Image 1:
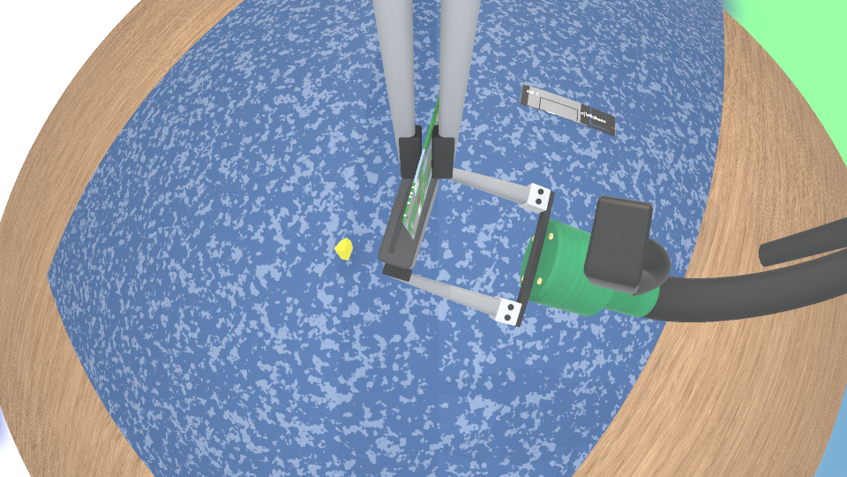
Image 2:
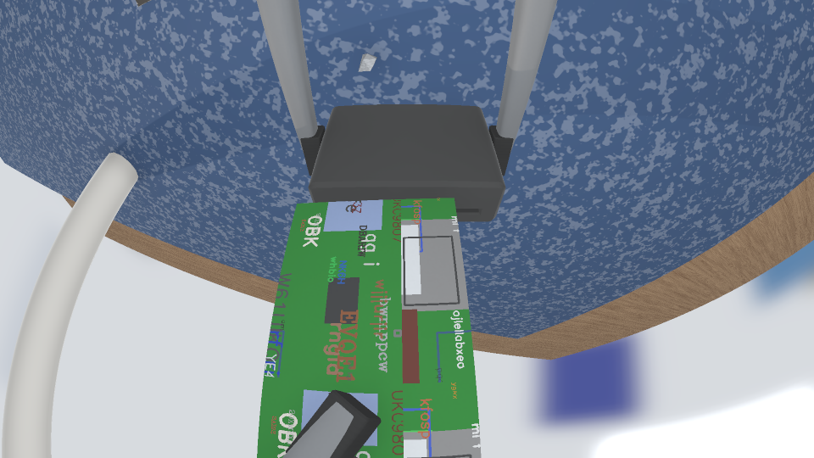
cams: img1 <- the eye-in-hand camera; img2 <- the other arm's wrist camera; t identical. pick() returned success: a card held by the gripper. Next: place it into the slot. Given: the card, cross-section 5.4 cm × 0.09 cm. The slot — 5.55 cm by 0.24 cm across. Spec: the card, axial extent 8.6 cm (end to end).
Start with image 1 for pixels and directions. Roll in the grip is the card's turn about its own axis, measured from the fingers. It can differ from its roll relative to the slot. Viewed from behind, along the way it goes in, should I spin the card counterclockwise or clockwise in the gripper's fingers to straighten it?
counterclockwise
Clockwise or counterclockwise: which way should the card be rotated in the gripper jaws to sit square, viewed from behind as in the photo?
Counterclockwise
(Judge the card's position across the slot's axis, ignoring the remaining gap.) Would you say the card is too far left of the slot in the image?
No
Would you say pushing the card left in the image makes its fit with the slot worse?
No
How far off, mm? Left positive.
-13.2 mm
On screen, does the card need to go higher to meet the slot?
No
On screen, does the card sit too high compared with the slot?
Yes
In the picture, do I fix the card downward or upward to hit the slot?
Fix it downward in the picture.
